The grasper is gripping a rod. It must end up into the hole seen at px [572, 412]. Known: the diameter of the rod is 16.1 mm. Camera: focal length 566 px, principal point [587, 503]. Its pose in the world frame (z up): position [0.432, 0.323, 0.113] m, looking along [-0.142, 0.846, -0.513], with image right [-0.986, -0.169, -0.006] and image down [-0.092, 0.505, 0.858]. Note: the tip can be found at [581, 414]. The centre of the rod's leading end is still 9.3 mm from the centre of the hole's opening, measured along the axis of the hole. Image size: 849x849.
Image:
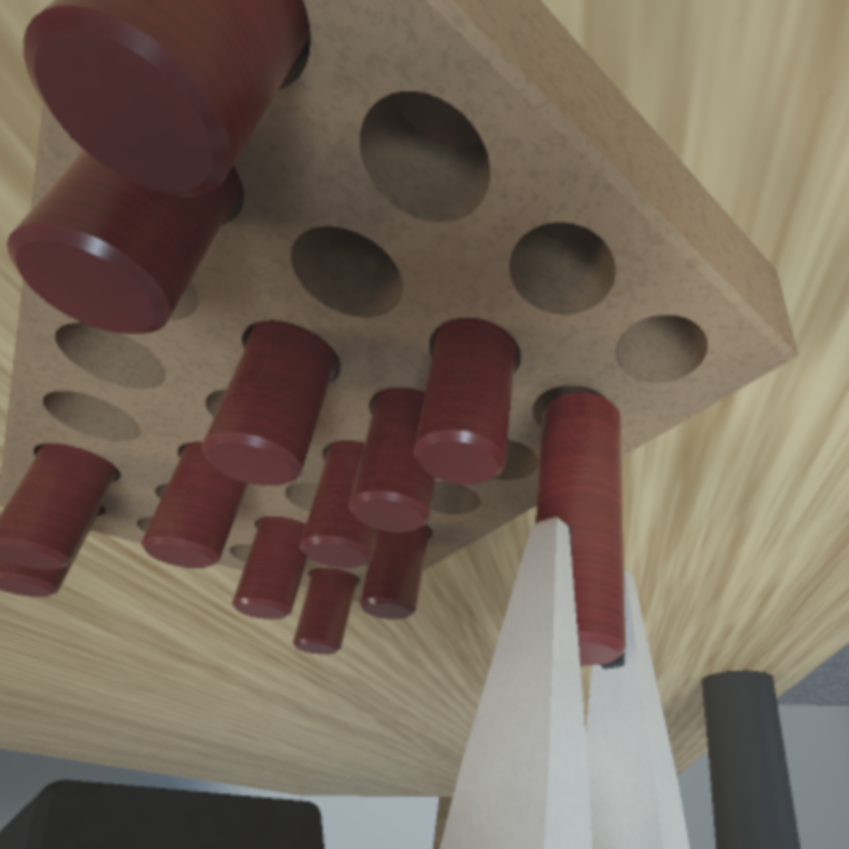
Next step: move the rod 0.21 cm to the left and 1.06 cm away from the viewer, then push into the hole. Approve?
Yes. It's already straight, so go ahead.

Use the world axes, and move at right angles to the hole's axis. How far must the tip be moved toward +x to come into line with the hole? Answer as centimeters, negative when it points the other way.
+0.06

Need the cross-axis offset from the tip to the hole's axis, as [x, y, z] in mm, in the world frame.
[0.6, 10.7, 0.0]

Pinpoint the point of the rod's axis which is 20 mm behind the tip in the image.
[579, 497]

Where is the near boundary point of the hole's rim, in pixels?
[572, 385]

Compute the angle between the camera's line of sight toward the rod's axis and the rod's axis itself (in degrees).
50

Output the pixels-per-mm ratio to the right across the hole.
4.4

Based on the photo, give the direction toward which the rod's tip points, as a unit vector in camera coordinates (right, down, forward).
[0.01, -0.86, 0.51]

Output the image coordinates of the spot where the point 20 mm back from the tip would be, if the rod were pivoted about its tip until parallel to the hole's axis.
[580, 497]

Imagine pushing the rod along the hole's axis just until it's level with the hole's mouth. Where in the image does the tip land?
[582, 380]
